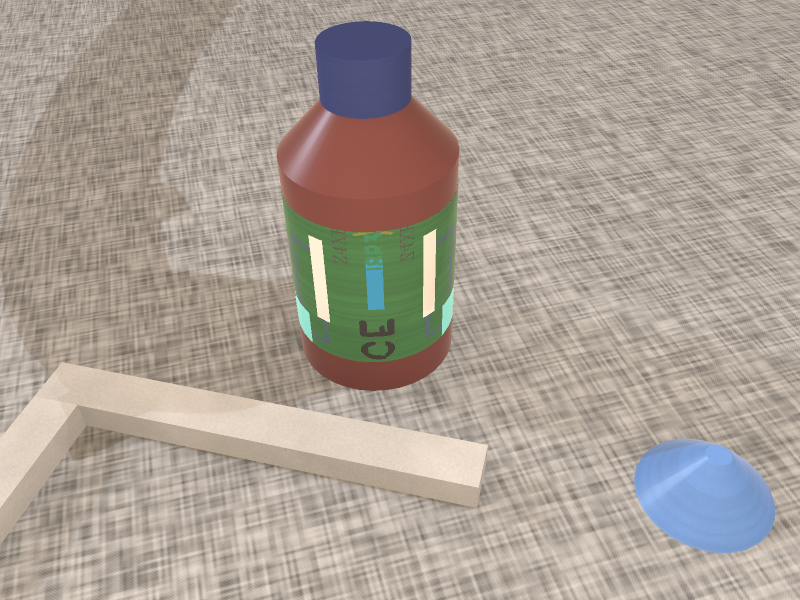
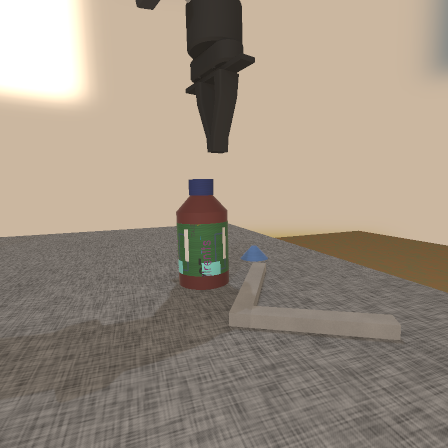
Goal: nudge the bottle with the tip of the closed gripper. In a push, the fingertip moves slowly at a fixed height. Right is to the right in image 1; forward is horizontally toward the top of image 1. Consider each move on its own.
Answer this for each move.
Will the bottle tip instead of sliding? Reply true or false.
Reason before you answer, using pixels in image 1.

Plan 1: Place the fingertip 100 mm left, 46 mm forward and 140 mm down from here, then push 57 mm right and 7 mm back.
Center of mass: (372, 233)
Path: (257, 266) to (398, 274)
The push is 15 mm up, and the edge of the base is 29 mm past the center of mass.
Tipping takes table friction over about 1.9, and most tables have less.
Answer: false

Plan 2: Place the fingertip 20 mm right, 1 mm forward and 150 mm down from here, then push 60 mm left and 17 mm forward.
Center of mass: (372, 233)
Path: (569, 360) to (404, 329)
The push is 5 mm up, and the edge of the base is 29 mm past the center of mass.
Tipping takes table friction over about 5.8, and most tables have less.
Answer: false
